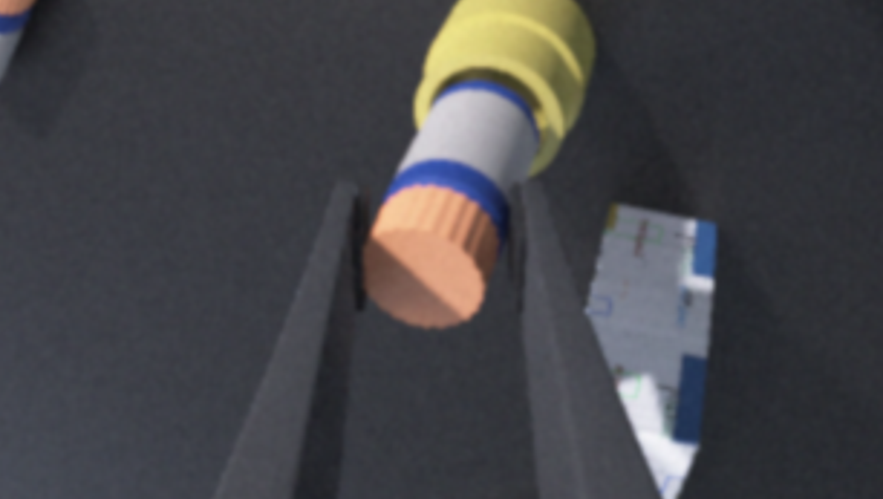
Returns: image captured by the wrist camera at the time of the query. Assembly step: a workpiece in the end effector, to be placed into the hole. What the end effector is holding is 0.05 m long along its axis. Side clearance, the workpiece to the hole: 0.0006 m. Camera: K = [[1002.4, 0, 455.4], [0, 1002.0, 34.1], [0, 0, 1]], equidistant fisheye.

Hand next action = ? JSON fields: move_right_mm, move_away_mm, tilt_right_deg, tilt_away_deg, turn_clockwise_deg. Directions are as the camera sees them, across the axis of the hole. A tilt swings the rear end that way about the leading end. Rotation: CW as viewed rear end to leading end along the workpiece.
{"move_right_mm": -0.1, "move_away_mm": -0.2, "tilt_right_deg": 0, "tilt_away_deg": 0, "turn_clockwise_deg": 0}
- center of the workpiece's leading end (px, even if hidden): [486, 125]
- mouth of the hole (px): [488, 120]
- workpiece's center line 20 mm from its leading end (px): [462, 179]
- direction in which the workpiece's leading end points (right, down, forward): [0.25, -0.45, 0.86]
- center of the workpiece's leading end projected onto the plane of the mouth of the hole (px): [488, 121]
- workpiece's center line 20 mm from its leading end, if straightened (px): [462, 179]
